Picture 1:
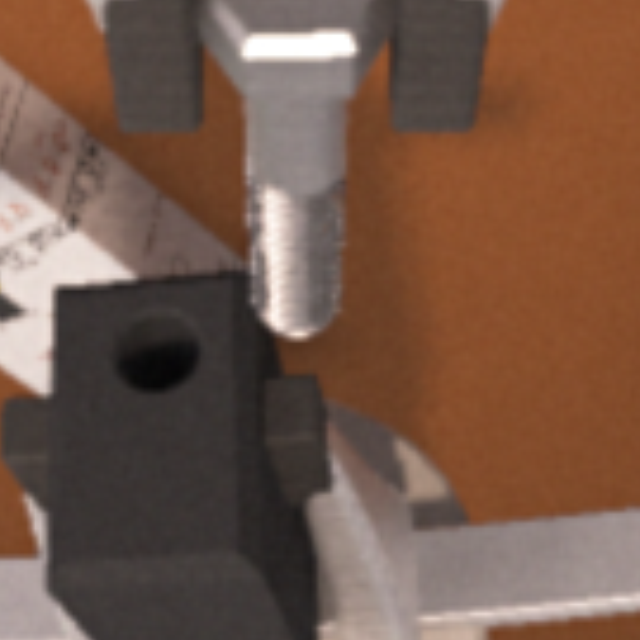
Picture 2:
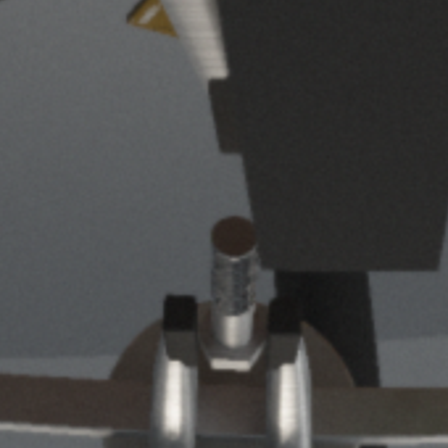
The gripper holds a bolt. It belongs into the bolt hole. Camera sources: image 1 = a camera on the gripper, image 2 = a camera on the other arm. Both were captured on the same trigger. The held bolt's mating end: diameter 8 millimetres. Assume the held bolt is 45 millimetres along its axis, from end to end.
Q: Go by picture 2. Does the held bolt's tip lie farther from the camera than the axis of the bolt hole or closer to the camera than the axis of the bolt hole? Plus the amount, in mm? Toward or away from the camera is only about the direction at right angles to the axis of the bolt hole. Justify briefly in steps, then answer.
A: Picture 2: tip at x=234, y=236, bolt hole at x=342, y=121
Picture 1: tip at x=297, y=298, bolt hole at x=157, y=349
Let g be the gap along the axis, d the offset away from picture 2's camera, and s the offset to the right in picture 2
s ≈ -17.8 mm
In picture 2 it looks 18.0 mm out along the axis: 0.6 g - 0.79 d - 0.09 s = 18.0
In picture 1 it looks -1.0 mm out along the axis: 0.47 g + 0.77 d + 0.43 s = -1.0
Solving: g = 21.5 mm, d = -4.5 mm
Final answer: closer, 4.5 mm
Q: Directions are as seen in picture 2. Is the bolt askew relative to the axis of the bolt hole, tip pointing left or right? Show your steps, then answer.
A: Tip at x=234, y=236
30 mm back along its center line: x=232, y=312
If it were straight, that would be at x=252, y=316
The difference has a component of 18.8 px left
At about 5.35 px/mm, that's 18.8 / 5.35 = 3.5 mm
Its tail end leans asin(3.5 / 30) = 7° that way, so its tip points right
Final answer: right
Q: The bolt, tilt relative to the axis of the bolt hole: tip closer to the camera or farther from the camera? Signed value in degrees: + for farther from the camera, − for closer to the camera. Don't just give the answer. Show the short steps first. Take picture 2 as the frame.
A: Tip at x=234, y=236
30 mm back along its center line: x=232, y=312
If it were straight, that would be at x=252, y=316
The difference has a component of 5.4 px farther from the camera
At about 4.84 px/mm, that's 5.4 / 4.84 = 1.1 mm
Its tail end leans asin(1.1 / 30) = 2° that way, so its tip points closer to the camera
Final answer: -2
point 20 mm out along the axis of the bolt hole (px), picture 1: x=116, y=258
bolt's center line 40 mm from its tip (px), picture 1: x=296, y=20
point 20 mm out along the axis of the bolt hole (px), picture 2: x=343, y=196
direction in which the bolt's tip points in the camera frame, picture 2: [0.13, -0.54, -0.83]
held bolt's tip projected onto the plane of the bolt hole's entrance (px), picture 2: x=218, y=159
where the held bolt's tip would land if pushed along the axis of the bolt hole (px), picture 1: x=322, y=394
